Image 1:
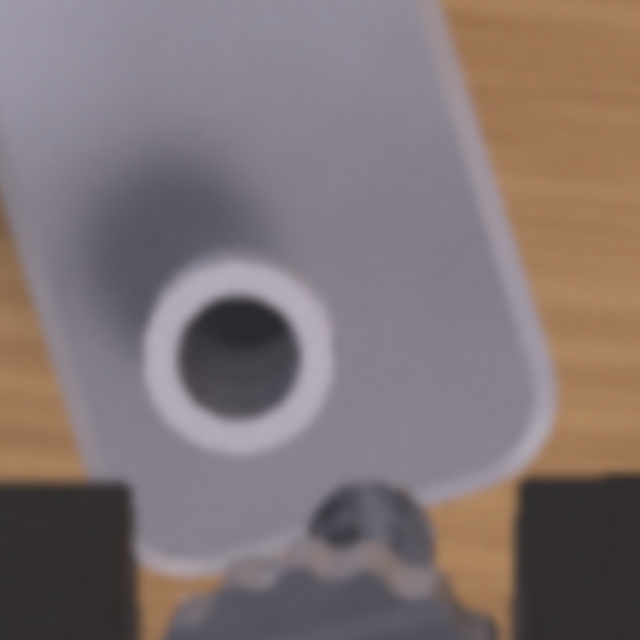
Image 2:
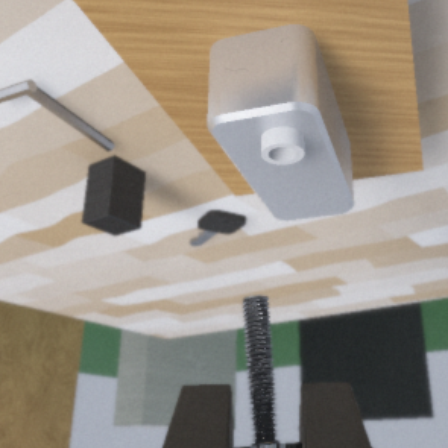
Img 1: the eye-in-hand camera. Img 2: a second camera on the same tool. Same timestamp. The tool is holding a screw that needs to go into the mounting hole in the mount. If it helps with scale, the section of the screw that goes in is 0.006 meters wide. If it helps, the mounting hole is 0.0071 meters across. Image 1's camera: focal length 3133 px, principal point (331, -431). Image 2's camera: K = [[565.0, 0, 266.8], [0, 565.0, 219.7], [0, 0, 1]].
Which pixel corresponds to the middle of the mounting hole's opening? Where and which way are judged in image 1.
(238, 357)
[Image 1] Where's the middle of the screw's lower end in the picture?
(372, 545)
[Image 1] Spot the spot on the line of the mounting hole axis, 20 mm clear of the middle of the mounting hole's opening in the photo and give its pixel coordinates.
(229, 440)
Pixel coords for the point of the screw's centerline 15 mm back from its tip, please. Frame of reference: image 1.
(354, 635)
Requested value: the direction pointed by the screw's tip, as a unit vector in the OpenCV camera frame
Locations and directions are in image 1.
[0.06, 0.07, 1.00]
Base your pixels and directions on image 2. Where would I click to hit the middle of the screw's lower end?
(255, 298)
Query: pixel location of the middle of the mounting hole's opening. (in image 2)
(282, 154)
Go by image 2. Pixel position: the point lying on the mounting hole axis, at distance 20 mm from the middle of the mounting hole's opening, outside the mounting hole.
(284, 231)
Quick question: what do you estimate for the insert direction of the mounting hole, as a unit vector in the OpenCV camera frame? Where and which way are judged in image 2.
[-0.01, -0.92, 0.39]
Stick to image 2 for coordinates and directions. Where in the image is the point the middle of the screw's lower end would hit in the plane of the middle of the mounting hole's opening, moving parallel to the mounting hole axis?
(255, 152)
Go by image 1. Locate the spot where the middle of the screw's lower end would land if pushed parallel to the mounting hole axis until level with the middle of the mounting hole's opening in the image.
(358, 375)
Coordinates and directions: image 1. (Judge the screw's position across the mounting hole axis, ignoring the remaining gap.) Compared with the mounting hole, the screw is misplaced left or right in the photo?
Right
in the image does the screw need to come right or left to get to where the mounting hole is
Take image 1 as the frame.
left
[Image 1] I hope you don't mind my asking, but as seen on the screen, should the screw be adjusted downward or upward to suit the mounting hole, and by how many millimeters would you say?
Upward, 1.0 mm
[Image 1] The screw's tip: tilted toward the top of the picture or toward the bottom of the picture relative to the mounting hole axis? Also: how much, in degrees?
down, 1°
